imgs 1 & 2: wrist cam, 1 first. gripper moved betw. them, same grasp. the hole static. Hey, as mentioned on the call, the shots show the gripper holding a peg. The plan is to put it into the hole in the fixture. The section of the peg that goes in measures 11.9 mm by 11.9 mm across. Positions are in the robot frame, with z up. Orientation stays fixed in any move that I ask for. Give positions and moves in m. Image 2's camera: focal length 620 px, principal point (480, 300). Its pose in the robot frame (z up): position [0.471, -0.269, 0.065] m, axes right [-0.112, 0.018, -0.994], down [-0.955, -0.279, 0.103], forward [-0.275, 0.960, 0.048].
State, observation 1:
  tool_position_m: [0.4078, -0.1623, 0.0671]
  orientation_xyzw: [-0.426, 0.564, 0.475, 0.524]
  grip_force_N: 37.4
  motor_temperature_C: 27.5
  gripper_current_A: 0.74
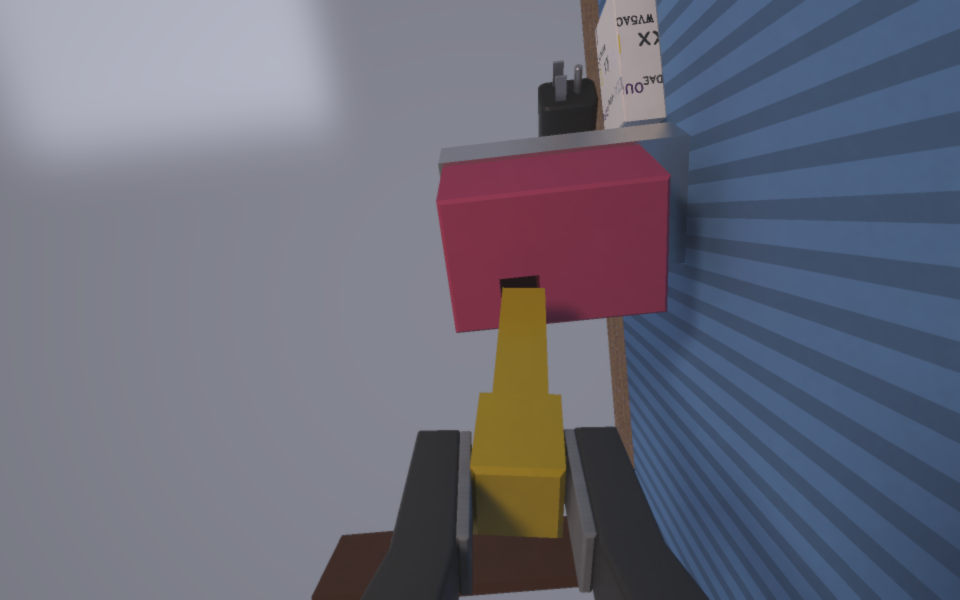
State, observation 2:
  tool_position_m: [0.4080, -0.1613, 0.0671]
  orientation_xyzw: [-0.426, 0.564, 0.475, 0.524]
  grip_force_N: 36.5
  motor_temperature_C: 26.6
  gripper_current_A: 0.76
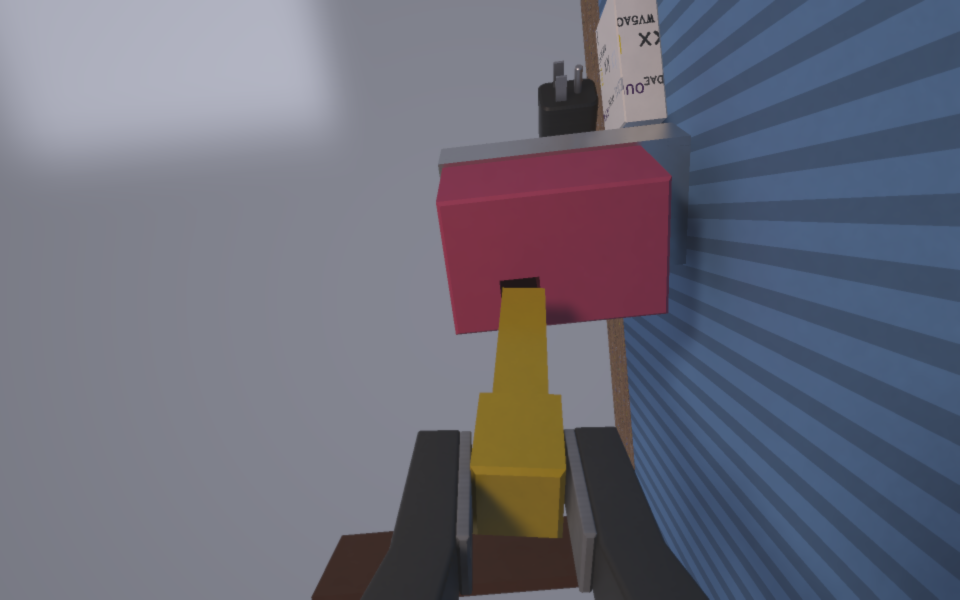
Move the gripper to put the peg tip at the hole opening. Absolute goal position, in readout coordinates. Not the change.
[0.4073, -0.1491, 0.0673]
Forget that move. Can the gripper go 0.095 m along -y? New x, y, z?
[0.4080, -0.2563, 0.0671]
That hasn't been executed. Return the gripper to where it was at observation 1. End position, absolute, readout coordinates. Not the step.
[0.4078, -0.1623, 0.0671]
